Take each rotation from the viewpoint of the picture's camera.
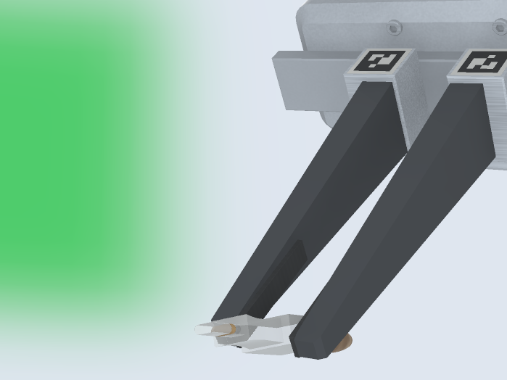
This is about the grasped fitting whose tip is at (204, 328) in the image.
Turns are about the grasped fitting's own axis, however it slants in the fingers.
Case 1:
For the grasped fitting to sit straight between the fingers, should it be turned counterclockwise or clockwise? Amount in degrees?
Clockwise, 17 deg
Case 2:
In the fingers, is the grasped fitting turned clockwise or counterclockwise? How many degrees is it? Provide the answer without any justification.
Counterclockwise, 17 deg
